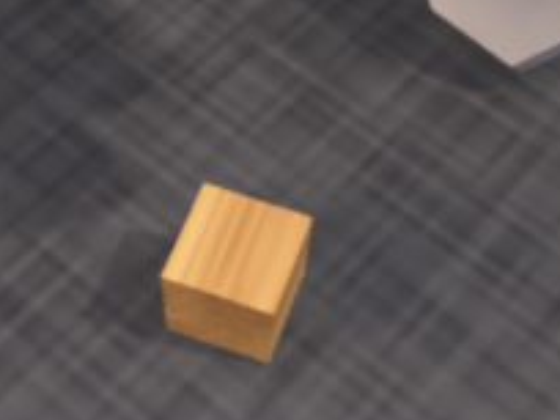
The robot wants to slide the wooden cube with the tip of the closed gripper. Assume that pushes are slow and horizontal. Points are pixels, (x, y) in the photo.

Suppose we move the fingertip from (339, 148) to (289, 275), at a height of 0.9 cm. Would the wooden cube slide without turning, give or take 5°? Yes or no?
No
